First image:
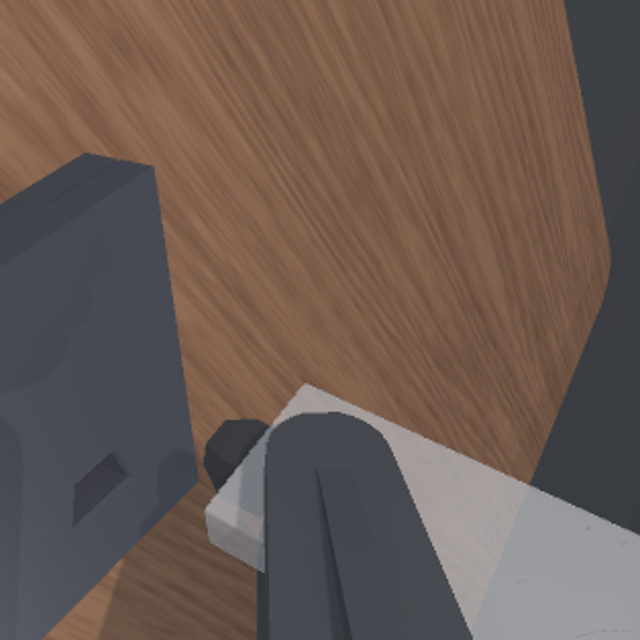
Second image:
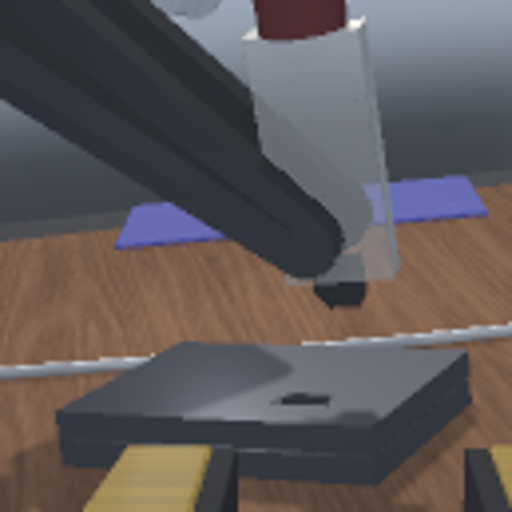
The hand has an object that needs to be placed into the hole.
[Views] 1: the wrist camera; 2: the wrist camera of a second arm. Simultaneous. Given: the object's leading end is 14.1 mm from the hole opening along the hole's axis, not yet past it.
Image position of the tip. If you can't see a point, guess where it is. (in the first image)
(216, 439)
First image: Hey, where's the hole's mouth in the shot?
(99, 486)
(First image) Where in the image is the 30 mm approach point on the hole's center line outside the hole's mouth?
(329, 588)
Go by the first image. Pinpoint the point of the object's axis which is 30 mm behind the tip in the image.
(488, 578)
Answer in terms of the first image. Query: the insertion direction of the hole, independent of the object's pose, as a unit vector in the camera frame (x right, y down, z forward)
[-0.78, -0.25, 0.58]
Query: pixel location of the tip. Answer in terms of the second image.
(346, 304)
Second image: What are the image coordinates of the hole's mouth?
(305, 399)
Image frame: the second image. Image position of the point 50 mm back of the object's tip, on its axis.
(300, 7)
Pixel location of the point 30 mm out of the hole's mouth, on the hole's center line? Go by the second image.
(288, 222)
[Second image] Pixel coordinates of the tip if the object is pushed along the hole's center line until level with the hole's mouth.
(353, 385)
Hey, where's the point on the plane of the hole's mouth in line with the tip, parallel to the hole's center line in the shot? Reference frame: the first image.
(114, 400)
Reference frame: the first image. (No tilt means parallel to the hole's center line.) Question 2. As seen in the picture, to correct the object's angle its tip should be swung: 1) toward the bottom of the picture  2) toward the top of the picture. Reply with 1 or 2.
1
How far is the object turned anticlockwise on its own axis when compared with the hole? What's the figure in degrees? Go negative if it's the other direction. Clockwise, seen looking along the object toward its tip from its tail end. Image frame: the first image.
+11
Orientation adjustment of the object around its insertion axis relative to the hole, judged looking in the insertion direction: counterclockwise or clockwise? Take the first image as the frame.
clockwise
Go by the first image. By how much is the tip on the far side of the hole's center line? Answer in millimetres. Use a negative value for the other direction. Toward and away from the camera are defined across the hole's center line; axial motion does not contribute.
-3.6
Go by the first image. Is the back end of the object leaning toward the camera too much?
No
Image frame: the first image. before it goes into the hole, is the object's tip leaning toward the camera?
yes
